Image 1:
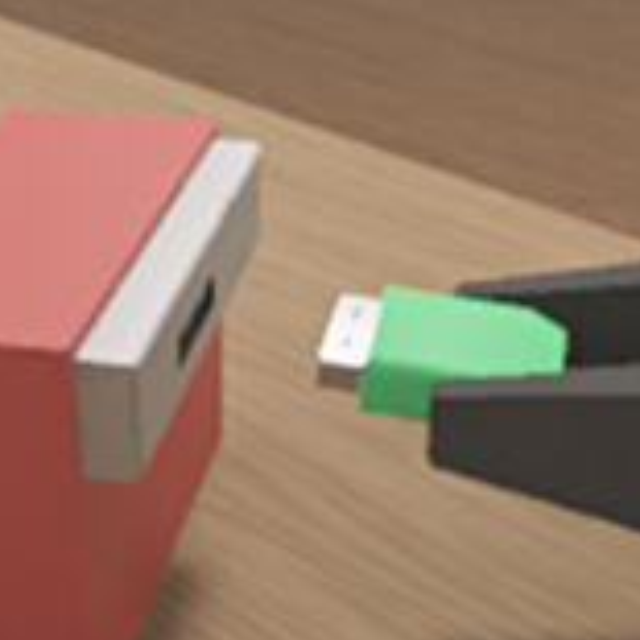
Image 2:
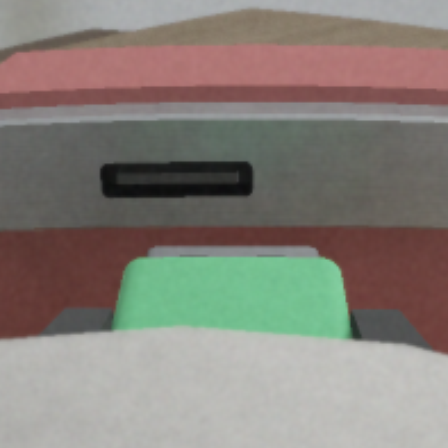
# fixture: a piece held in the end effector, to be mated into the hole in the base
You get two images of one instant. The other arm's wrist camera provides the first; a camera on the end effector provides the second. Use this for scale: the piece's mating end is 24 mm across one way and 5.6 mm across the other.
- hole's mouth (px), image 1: (196, 321)
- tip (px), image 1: (329, 339)
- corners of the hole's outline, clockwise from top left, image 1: (213, 271), (214, 304), (178, 374), (177, 339)
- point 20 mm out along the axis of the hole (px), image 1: (321, 332)
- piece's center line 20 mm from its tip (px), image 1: (451, 360)
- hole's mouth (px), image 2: (176, 179)
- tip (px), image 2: (232, 263)
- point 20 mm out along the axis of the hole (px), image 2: (165, 225)
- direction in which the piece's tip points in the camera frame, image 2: [0.00, -0.59, 0.81]
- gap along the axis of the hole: 20 mm
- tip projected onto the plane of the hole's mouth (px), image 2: (235, 214)
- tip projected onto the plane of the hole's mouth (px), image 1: (210, 328)

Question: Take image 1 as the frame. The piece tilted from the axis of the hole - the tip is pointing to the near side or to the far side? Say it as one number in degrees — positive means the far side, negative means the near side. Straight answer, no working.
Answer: -2.9

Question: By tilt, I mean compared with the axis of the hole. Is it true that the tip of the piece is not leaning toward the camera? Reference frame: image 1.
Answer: No

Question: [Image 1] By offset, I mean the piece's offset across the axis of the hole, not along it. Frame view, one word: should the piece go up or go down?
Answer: up

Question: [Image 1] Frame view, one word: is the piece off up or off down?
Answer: down

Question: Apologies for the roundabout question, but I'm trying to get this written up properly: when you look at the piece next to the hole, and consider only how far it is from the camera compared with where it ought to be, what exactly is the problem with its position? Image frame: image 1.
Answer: It's too far from the camera

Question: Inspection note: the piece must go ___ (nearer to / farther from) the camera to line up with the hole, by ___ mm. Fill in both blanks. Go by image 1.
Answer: Nearer to, 11 mm

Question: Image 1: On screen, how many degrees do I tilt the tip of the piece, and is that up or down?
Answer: 4.6°, down

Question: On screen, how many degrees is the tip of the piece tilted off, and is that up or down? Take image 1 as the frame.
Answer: 4.6°, up

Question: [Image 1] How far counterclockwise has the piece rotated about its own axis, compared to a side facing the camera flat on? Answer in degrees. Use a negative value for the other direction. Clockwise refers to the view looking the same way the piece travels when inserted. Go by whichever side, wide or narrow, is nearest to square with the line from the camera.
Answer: 28.0

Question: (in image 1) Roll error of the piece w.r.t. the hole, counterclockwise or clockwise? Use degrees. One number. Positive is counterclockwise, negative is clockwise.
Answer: -0.4

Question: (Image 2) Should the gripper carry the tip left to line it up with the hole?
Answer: yes

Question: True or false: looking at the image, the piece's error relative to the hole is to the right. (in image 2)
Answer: True
